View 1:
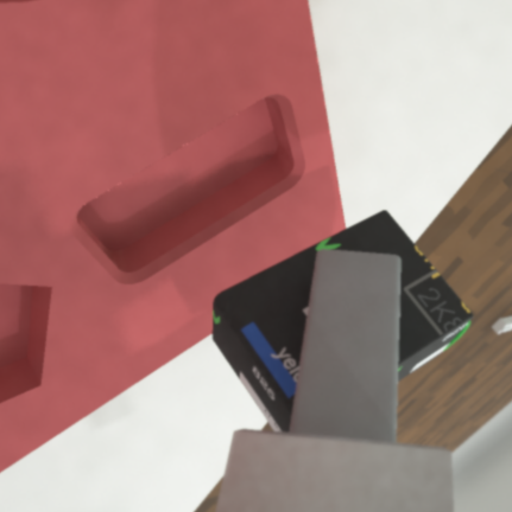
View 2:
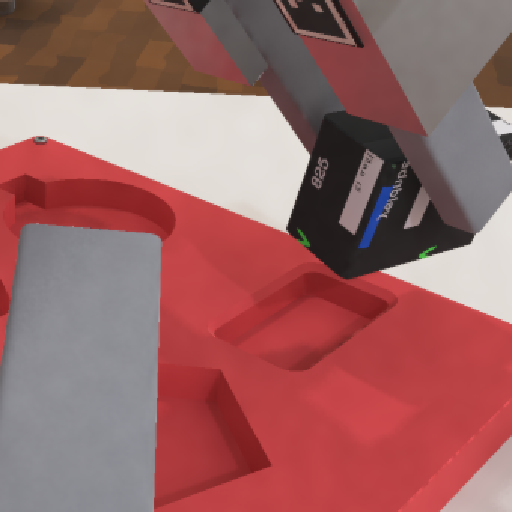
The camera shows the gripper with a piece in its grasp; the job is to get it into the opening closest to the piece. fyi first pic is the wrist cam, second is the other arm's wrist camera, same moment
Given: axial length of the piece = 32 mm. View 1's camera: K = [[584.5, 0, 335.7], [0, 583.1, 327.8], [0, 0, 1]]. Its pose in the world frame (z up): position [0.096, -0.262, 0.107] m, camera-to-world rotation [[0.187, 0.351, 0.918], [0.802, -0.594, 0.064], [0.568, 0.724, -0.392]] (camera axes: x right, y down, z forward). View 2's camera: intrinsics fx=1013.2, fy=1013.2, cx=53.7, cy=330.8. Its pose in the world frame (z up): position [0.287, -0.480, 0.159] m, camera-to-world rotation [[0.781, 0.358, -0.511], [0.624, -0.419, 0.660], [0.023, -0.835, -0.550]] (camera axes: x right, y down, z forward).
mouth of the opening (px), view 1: [200, 195]
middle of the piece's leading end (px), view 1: [299, 274]
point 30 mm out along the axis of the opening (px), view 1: [270, 289]
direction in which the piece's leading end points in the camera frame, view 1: [-0.58, -0.78, 0.24]
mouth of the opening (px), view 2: [304, 312]
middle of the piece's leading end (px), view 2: [379, 236]
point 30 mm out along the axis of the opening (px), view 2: [323, 210]
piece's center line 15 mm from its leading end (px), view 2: [400, 185]
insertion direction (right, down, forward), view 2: [-0.02, 0.83, 0.55]
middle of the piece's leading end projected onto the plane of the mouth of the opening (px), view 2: [361, 317]
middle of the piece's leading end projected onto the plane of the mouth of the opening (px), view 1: [246, 207]
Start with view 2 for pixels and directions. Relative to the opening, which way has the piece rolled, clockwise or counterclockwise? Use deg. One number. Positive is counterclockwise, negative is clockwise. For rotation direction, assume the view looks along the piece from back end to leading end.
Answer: -15
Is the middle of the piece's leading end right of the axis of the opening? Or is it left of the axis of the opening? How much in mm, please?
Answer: right, 14 mm
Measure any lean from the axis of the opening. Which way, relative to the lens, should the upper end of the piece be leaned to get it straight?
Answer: Away from the lens
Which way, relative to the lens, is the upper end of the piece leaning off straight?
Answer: Toward the lens
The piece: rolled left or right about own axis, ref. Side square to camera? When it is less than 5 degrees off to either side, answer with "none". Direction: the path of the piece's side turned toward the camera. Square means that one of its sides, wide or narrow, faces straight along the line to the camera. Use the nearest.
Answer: left
